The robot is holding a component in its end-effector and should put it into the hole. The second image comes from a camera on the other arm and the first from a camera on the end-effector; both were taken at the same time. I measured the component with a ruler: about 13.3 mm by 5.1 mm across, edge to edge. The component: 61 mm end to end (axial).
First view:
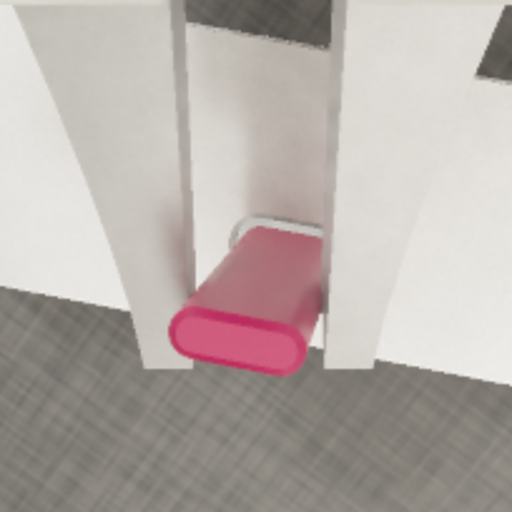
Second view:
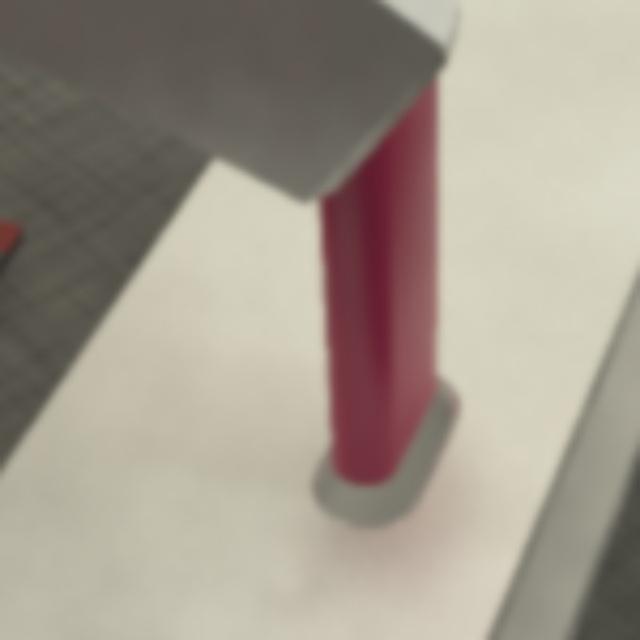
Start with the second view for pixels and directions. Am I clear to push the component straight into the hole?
Yes. It's lined up and straight, so push it straight in.

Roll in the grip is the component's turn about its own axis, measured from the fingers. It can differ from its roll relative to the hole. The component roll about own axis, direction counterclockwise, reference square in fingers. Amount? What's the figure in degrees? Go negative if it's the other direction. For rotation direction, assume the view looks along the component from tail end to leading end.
-10

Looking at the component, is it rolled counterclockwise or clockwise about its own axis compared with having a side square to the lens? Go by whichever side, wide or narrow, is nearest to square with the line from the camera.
Clockwise
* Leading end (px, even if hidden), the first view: (290, 249)
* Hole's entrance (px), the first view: (288, 249)
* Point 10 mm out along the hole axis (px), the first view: (282, 260)
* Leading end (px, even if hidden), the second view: (385, 428)
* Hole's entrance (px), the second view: (387, 445)
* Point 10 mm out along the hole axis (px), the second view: (385, 352)
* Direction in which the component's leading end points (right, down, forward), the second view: [0.04, 0.76, 0.65]
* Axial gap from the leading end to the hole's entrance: 0.14 cm
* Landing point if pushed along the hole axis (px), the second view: (386, 440)
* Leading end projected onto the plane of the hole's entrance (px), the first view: (291, 248)
